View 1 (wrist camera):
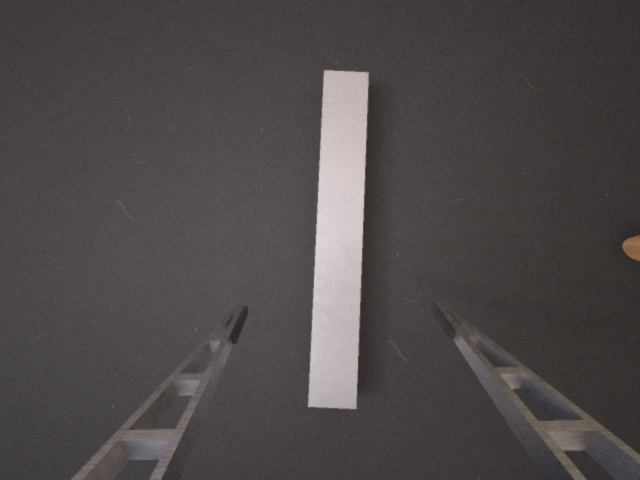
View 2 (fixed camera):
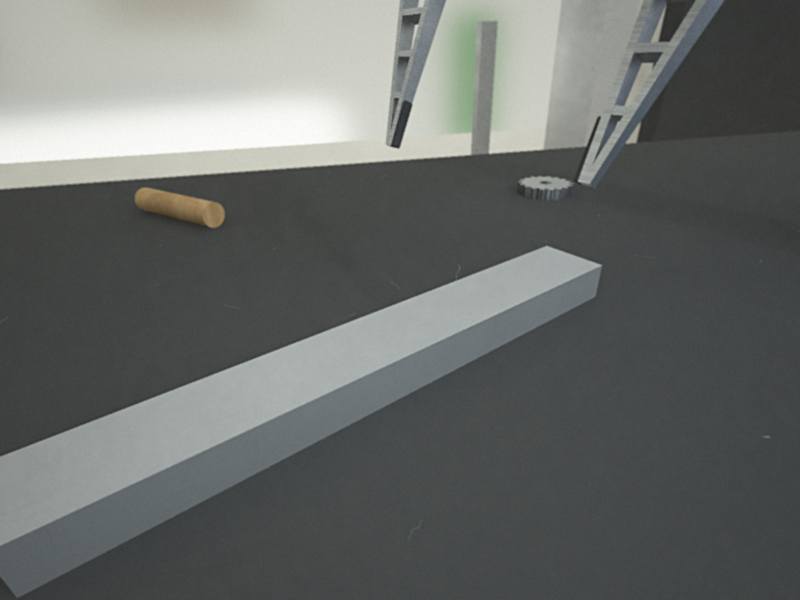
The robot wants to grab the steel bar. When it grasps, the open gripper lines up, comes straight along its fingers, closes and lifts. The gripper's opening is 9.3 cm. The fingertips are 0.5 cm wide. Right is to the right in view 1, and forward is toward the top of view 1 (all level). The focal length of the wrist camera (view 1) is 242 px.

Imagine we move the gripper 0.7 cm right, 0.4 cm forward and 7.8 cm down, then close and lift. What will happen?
It swings in the fingers, since they grip too far from its center of mass.

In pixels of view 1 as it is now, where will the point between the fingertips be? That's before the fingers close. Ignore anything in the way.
(340, 281)
